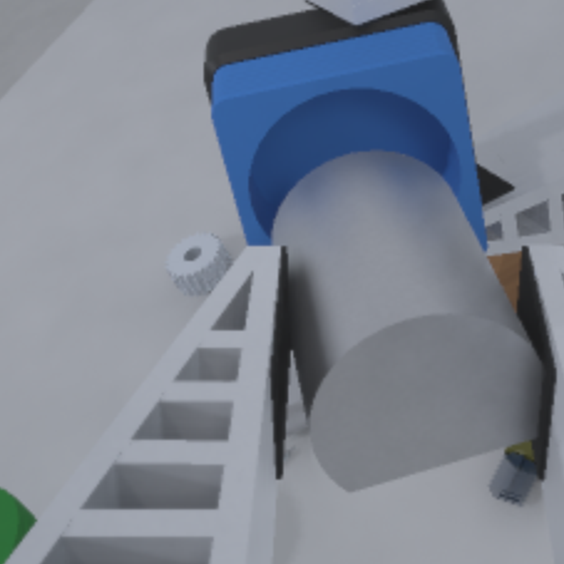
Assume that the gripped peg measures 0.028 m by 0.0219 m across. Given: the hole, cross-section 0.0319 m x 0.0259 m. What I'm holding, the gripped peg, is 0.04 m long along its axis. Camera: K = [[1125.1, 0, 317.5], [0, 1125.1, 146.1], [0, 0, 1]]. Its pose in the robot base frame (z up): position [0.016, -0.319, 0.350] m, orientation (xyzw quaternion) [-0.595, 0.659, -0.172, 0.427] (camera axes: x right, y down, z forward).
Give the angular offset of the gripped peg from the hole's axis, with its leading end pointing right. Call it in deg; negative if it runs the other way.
-5
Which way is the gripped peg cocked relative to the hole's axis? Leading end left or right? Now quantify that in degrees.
5° left
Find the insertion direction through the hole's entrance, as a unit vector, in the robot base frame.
[0.97, 0.19, -0.13]
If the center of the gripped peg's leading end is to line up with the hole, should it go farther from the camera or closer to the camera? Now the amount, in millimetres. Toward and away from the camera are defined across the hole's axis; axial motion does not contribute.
4.2 mm closer
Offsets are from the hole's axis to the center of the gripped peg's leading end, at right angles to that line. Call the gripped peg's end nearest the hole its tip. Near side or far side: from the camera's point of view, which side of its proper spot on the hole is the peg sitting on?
Far side
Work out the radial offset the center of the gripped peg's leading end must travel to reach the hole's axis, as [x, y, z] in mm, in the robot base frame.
[0.6, -0.4, 4.2]
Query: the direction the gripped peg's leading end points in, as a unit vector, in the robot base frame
[0.95, 0.28, -0.13]
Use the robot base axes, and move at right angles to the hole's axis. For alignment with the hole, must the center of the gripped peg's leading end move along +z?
Yes
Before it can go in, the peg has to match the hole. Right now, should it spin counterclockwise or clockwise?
clockwise
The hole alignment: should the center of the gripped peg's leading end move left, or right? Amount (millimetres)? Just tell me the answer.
0.4 mm left
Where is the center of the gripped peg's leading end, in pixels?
(367, 236)
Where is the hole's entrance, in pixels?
(355, 184)
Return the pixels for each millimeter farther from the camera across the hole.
5.7
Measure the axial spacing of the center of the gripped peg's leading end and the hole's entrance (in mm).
8.1
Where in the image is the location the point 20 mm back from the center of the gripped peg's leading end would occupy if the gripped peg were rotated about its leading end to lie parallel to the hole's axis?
(382, 321)
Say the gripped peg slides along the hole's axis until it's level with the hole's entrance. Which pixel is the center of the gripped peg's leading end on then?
(361, 207)
